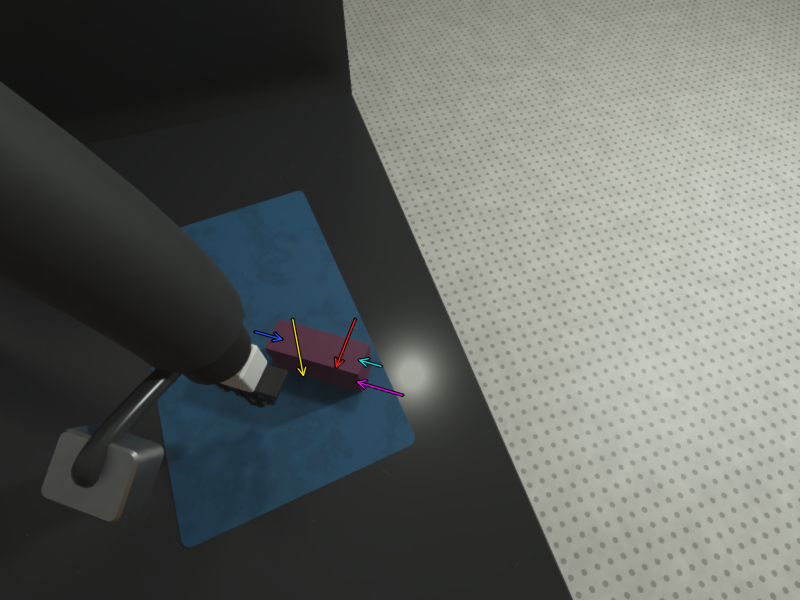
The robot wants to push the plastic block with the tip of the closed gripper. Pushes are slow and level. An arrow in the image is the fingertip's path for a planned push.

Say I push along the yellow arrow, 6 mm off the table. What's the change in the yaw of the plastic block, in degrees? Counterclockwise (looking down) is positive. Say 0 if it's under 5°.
38
